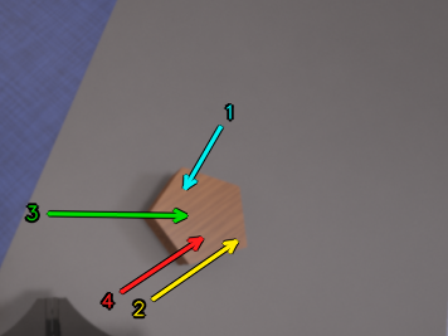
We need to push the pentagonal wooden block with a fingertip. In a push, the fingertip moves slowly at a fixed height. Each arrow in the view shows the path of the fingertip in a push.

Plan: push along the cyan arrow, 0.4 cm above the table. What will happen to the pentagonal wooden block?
It slides, and turns counterclockwise by about 20° (seen from above).
